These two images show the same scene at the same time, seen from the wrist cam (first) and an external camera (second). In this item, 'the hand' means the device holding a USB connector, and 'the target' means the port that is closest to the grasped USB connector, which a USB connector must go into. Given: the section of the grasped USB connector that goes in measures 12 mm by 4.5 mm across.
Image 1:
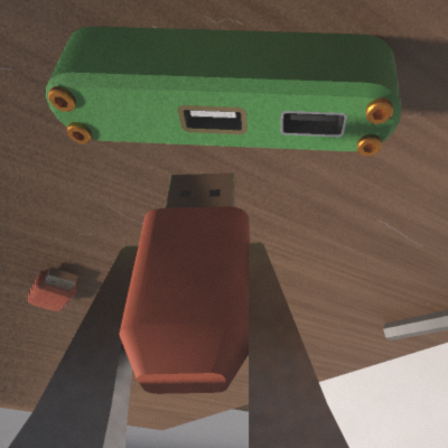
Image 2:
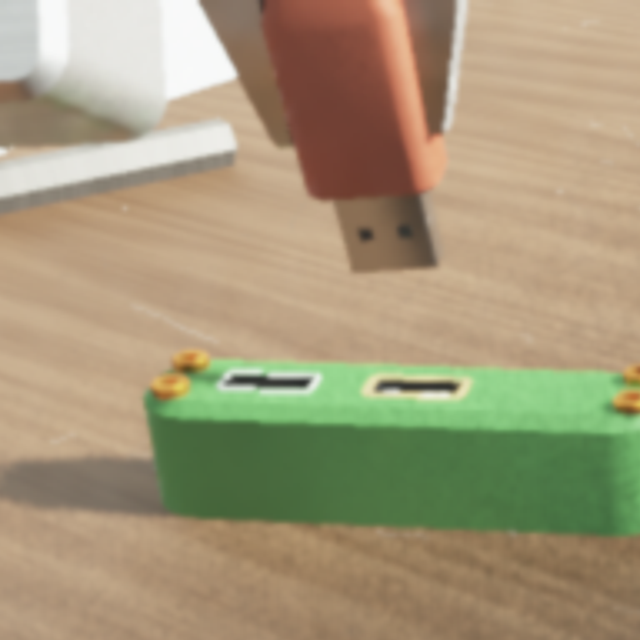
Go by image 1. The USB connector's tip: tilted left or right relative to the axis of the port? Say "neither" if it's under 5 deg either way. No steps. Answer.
neither
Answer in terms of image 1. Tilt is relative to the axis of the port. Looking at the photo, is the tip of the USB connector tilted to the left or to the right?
To the left.
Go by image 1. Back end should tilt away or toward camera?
away
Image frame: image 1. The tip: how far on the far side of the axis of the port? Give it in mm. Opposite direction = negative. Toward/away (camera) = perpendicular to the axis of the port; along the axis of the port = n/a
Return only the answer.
-0.8
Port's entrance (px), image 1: [213, 120]
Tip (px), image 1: [204, 182]
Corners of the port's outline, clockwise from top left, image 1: [182, 109], [241, 111], [242, 130], [186, 128]
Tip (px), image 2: [398, 263]
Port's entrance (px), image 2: [417, 387]
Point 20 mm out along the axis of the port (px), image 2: [402, 247]
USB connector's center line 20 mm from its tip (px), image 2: [363, 122]
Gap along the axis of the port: 18.0 mm
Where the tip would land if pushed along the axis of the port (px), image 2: [411, 389]
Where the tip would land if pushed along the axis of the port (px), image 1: [215, 117]
